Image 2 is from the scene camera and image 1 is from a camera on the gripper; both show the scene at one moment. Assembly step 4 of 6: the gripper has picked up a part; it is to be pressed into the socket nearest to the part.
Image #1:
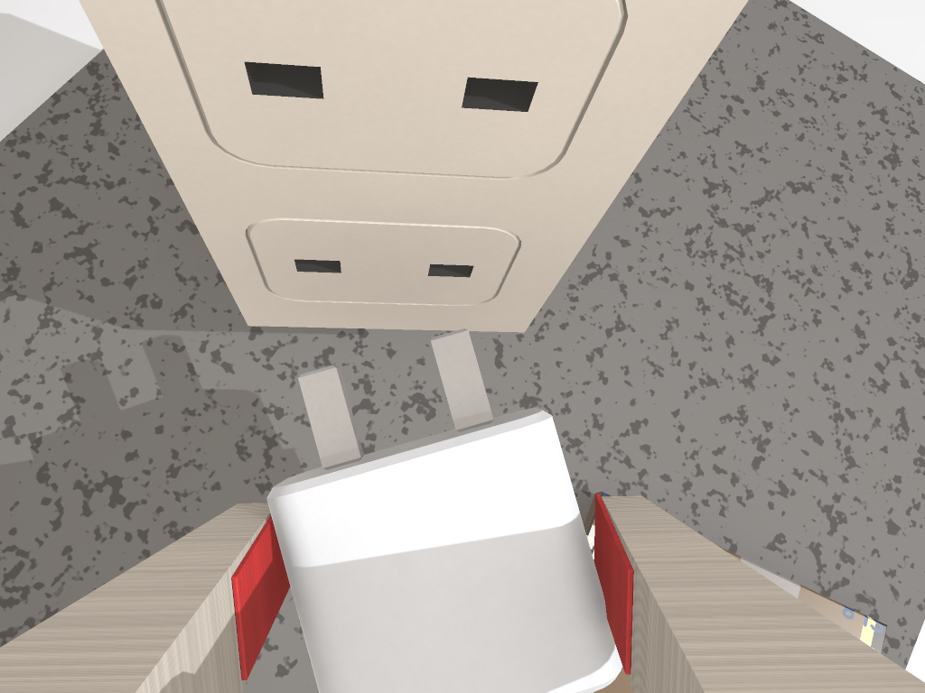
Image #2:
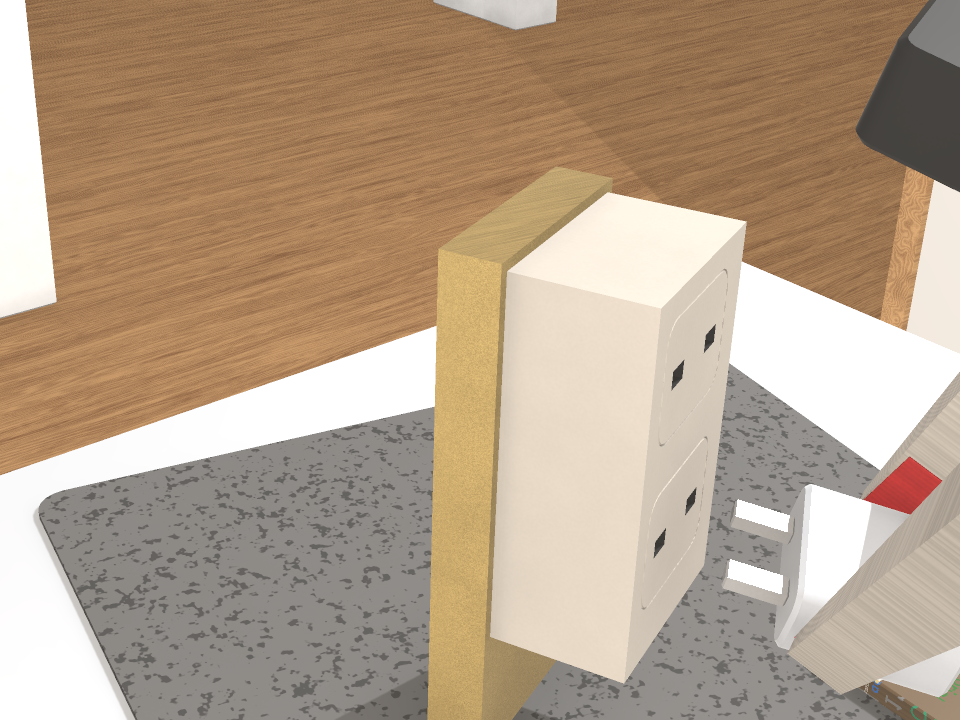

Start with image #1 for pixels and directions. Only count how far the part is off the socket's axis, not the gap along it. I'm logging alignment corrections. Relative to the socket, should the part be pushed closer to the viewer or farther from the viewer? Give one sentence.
It should be pushed closer to the viewer.

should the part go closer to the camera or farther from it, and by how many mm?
closer to the camera, 1 mm

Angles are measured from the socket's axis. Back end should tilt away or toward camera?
toward

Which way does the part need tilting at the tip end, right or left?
Right

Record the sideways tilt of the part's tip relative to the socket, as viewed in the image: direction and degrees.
Left, 16.4°

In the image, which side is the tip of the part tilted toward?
Left
